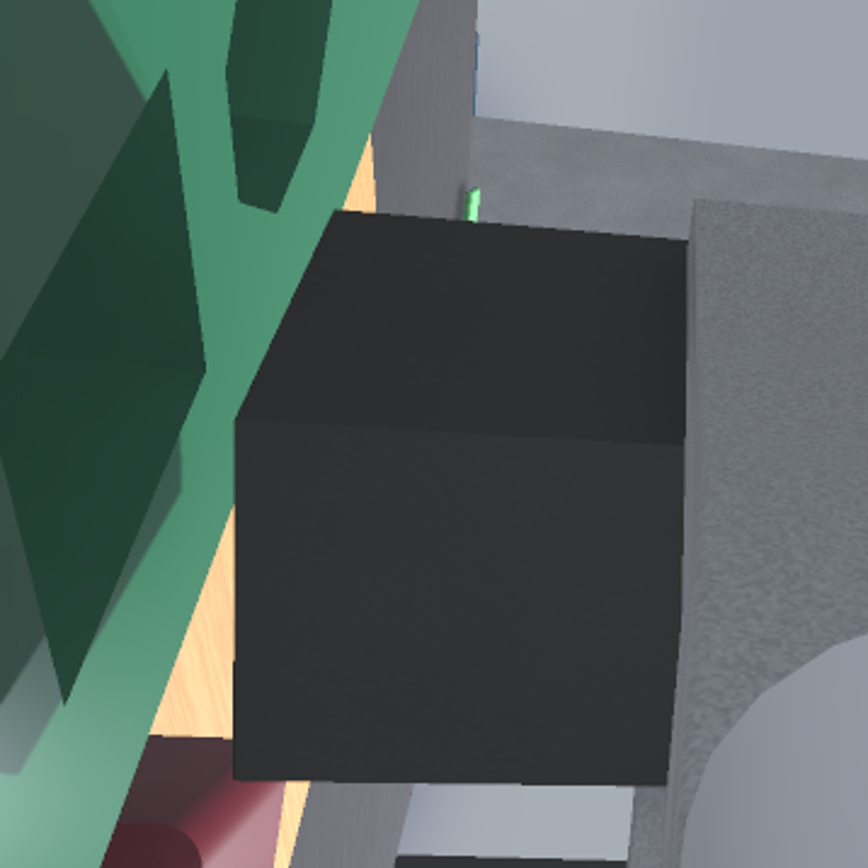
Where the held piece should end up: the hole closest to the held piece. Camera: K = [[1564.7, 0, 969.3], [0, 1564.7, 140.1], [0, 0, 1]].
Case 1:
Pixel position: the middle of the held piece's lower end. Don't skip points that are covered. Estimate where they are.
(286, 475)

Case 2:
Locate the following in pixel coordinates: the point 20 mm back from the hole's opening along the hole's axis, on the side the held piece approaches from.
(375, 398)

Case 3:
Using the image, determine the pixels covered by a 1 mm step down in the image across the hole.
12.7

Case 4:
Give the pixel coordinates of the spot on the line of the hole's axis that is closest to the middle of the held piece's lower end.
(274, 390)

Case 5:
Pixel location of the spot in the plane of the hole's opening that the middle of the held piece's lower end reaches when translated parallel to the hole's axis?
(138, 465)

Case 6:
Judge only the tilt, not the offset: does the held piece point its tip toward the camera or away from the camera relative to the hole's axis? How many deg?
2 deg toward

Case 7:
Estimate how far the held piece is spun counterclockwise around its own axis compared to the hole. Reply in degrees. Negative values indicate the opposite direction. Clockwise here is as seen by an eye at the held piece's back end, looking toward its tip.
-15

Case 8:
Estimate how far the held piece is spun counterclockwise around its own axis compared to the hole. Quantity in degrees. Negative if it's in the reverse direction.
-15

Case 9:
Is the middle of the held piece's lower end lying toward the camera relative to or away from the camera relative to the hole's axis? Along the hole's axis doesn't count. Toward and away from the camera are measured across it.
Away

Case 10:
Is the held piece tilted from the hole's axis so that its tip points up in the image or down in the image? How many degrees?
1 deg down

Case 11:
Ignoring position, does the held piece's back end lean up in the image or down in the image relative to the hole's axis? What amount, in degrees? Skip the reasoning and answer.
1 deg up
